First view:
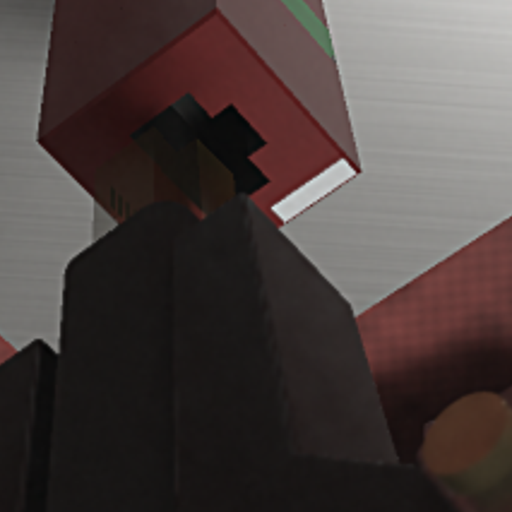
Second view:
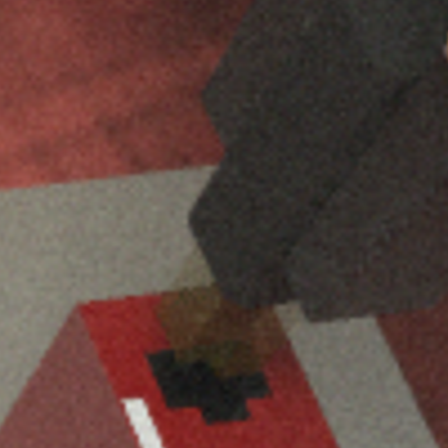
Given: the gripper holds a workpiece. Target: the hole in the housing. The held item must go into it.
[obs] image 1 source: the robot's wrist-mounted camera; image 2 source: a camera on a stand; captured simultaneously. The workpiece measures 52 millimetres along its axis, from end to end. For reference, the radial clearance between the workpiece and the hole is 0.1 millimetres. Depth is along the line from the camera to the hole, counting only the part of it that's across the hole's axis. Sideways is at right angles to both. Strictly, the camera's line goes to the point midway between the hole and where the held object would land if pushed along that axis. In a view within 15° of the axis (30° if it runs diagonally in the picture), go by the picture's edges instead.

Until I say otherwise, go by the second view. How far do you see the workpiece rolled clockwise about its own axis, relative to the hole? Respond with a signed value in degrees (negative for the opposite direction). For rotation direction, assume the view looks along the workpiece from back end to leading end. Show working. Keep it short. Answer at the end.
Across its leading end, its midline runs from (200, 294) to (234, 367)
Matched to the hole, that would run from (201, 294) to (234, 367)
So it's rolled about 1° counterclockwise
=> -1
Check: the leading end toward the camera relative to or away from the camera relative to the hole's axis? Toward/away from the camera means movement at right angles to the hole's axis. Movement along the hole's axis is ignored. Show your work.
The second view: leading end at (217, 330), hole at (208, 374)
The first view: leading end at (167, 189), hole at (200, 158)
Let g be the gap along the axis, d the offset away from the second view's camera, and s the offset to the right in the second view
s ≈ -1.8 mm
In the second view it looks 4.2 mm out along the axis: 0.62 g + 0.79 d = 4.2
In the first view it looks -3.1 mm across the axis (right is positive): -0.97 d + 0.25 s = -3.1
Solving: g = 3.3 mm, d = 2.7 mm
=> Away
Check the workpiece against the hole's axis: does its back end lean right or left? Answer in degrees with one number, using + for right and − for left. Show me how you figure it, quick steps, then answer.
Leading end at (217, 330)
50 mm back along its center line: (414, 36)
If it were straight, that would be at (423, 38)
The difference has a component of 8.1 px left
At about 11.92 px/mm, that's 8.1 / 11.92 = 0.7 mm
Its back end leans asin(0.7 / 50) = 1° that way, so its leading end points right
=> -1
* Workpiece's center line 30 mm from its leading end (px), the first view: (172, 407)
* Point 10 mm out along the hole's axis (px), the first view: (203, 217)
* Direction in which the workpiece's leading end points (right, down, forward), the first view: [-0.01, -0.49, 0.87]
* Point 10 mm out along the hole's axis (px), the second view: (244, 323)
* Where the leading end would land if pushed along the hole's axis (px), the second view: (205, 347)
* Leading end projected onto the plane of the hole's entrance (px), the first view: (166, 170)
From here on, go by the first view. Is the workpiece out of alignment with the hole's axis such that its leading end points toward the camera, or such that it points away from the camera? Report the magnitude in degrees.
Toward, 1°
